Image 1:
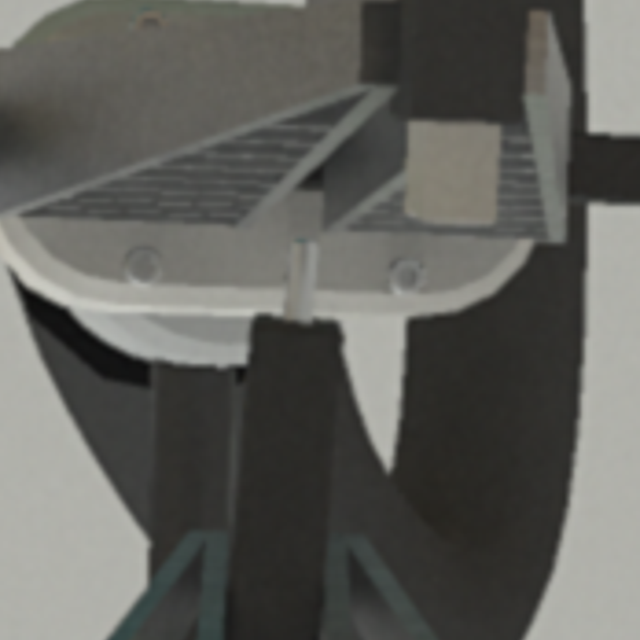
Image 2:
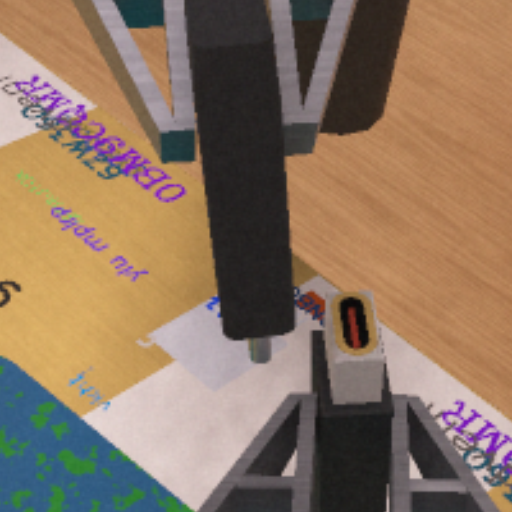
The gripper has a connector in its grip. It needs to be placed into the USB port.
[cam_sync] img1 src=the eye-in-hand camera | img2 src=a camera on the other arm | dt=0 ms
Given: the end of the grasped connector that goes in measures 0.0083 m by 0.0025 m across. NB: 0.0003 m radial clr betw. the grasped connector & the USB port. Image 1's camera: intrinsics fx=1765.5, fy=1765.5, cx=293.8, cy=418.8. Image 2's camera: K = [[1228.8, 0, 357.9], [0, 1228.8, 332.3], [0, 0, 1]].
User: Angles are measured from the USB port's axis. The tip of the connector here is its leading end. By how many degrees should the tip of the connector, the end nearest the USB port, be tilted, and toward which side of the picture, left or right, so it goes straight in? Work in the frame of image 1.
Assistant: 2° to the left

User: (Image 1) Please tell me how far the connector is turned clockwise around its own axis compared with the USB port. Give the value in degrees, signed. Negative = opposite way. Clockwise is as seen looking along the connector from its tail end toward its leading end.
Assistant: -3

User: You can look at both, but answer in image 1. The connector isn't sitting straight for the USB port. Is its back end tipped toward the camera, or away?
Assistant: Toward

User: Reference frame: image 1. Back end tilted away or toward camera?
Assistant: toward

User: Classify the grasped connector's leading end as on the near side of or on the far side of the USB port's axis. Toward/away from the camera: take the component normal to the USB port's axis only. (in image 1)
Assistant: far side

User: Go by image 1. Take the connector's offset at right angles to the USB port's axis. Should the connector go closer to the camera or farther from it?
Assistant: Closer

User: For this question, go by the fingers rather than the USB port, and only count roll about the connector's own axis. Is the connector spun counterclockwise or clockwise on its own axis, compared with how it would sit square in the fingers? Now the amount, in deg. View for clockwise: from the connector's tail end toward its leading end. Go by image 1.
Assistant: 0°
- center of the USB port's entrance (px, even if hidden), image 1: [448, 220]
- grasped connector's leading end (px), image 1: [303, 238]
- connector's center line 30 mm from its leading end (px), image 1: [276, 582]
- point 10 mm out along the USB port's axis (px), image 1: [442, 339]
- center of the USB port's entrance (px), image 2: [354, 322]
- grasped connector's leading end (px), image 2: [258, 340]
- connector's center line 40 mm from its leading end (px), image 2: [228, 30]
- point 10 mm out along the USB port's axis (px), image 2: [357, 261]
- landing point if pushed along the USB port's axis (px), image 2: [258, 353]
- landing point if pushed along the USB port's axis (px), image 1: [304, 212]
